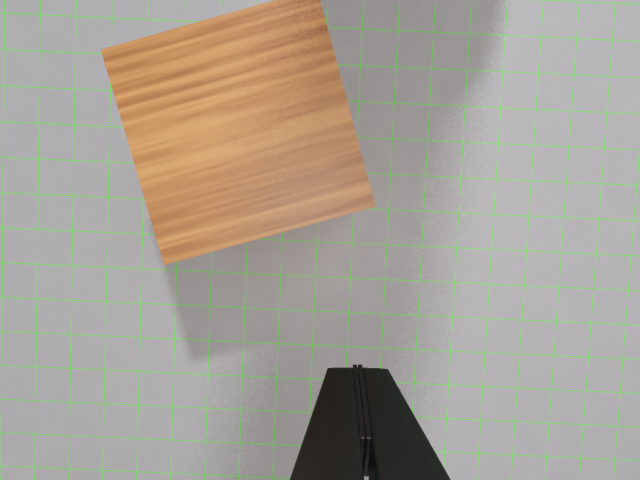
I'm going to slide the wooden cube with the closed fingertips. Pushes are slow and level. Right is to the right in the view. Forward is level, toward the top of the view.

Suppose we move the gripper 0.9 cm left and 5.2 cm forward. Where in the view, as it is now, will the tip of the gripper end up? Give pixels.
(320, 179)

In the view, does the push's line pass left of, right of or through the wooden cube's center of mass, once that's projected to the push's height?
Right of it

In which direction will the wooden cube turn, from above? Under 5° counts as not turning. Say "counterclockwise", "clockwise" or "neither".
counterclockwise

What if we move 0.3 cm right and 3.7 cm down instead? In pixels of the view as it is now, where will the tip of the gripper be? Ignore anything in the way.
(354, 339)

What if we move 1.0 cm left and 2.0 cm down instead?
(319, 356)
